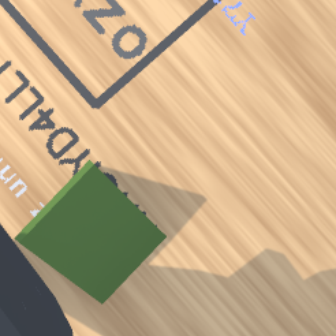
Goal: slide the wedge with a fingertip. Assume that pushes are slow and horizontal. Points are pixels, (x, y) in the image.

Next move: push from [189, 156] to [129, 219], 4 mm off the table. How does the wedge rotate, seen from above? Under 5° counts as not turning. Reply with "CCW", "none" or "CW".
CW
